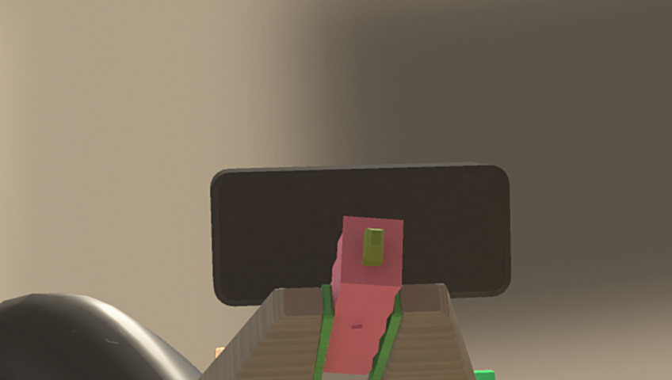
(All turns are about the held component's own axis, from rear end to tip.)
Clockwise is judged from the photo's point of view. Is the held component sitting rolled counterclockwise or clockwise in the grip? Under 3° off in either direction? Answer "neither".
Clockwise
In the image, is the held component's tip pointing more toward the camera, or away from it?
Toward
